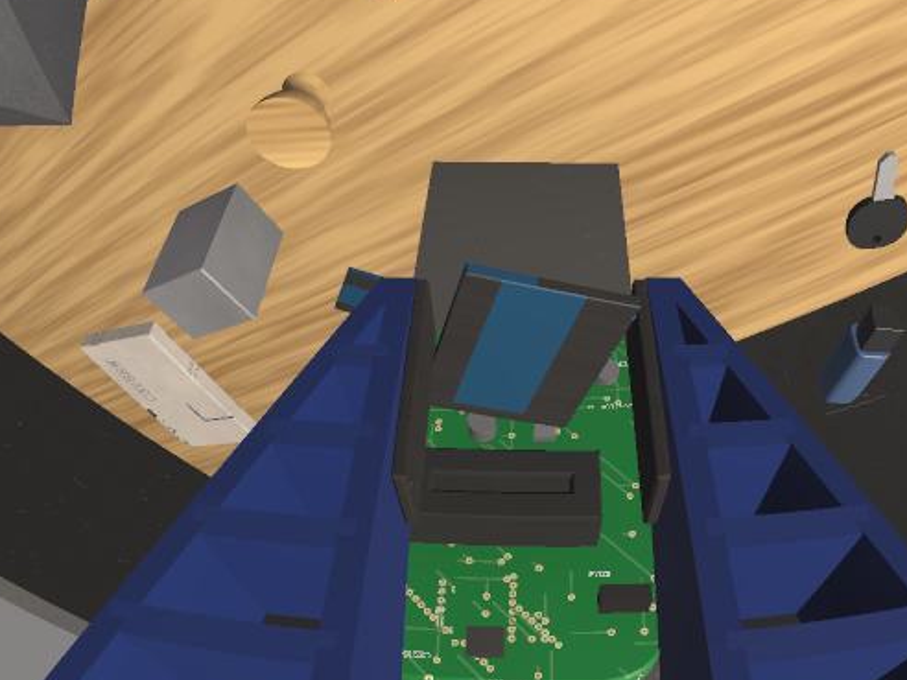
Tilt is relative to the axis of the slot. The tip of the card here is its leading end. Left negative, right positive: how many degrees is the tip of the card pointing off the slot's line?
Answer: -16.8°

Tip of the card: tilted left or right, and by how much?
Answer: Left by 16.8°

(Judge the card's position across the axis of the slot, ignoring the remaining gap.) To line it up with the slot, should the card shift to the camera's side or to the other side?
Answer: the camera's side

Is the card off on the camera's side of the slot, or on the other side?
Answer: the other side
